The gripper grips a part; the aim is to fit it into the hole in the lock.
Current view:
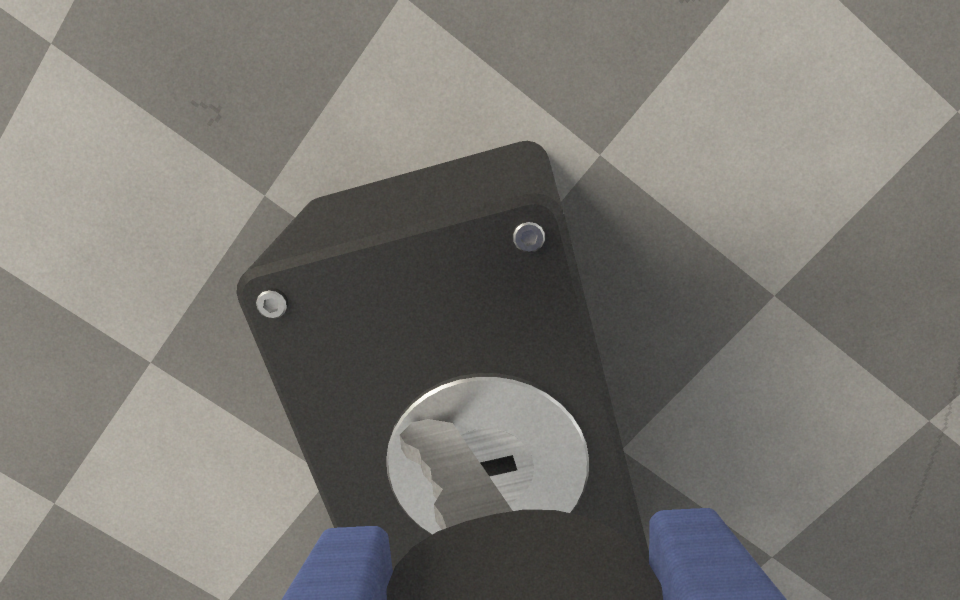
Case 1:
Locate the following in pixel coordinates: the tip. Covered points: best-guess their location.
(420,427)

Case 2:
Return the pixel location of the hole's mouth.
(487,468)

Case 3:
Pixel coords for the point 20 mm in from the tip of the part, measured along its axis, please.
(459,492)

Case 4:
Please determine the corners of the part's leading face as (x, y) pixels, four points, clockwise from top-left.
(412,422), (428,418), (429,433), (413,436)

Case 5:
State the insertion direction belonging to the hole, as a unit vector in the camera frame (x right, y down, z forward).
[0.03, -0.37, 0.93]

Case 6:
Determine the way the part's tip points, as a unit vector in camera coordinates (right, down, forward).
[-0.31, -0.27, 0.91]

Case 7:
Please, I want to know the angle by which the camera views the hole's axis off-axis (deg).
33.7°

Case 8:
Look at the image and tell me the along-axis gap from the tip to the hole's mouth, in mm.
0.7 mm

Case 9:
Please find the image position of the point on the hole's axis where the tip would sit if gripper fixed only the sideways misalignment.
(487,471)

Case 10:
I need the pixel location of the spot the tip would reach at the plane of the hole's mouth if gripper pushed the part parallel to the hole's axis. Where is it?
(421,425)

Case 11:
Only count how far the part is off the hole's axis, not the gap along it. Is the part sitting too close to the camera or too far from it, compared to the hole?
Too close

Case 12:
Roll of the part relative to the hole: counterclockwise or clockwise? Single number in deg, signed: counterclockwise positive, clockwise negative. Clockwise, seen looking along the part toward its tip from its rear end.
-12.2

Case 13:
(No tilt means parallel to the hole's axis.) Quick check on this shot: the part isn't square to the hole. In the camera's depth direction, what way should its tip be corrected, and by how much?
Toward the camera, 7.3°

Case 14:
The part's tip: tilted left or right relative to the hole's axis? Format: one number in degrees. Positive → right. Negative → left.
-19.2

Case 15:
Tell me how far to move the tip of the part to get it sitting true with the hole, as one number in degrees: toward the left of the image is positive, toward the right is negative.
-19.2°
